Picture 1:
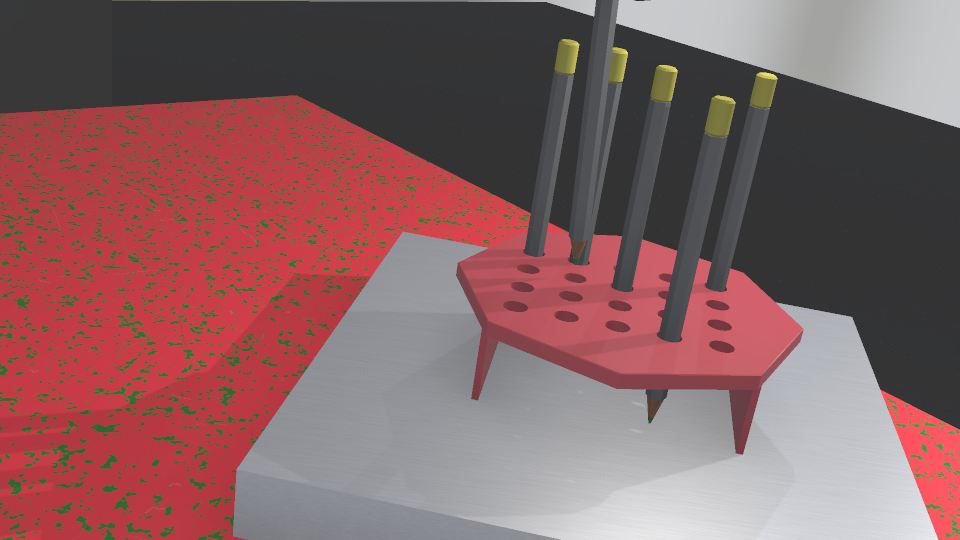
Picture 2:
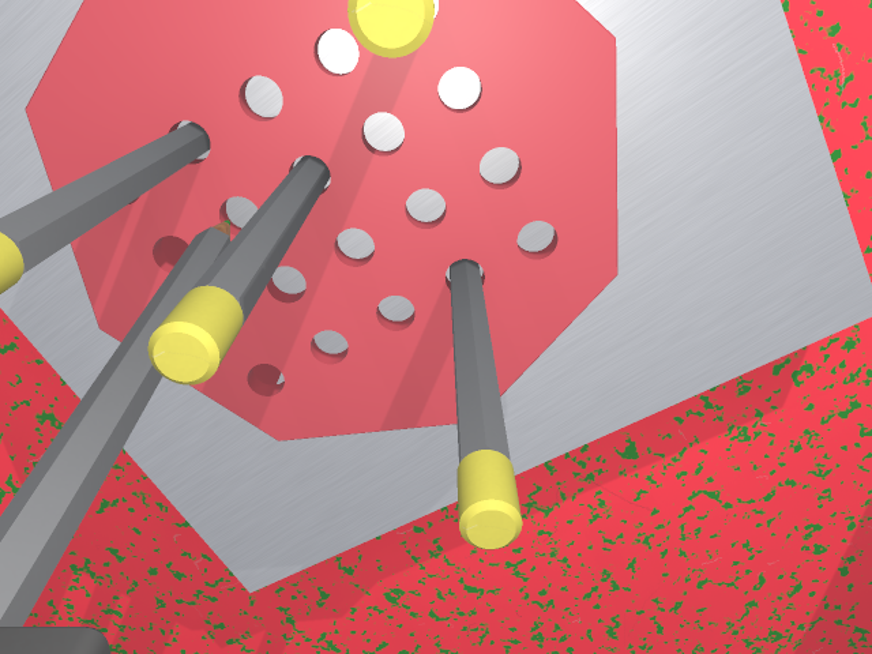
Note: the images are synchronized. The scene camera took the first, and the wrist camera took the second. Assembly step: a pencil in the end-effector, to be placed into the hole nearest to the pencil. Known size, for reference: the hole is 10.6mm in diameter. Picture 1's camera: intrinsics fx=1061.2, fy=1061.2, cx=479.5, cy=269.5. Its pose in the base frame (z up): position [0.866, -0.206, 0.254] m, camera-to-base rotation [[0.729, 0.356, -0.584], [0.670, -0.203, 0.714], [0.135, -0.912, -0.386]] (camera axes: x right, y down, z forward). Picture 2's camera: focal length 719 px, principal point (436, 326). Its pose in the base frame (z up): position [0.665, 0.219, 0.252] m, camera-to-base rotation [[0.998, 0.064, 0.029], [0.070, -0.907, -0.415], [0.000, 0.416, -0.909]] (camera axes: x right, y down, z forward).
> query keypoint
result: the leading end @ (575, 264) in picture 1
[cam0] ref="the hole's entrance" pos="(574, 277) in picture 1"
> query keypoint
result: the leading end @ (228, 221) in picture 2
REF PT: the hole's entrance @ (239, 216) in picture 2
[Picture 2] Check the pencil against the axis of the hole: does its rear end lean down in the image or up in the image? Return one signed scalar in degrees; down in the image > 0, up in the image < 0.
+7
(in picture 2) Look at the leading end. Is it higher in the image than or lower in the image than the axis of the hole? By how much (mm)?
0 mm
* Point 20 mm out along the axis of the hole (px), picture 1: (582, 237)
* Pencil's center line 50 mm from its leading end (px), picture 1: (587, 161)
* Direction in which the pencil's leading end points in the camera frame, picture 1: [-0.06, 0.88, 0.47]
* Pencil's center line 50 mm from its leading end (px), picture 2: (163, 324)
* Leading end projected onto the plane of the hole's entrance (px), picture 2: (234, 215)
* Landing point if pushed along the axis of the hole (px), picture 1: (573, 276)
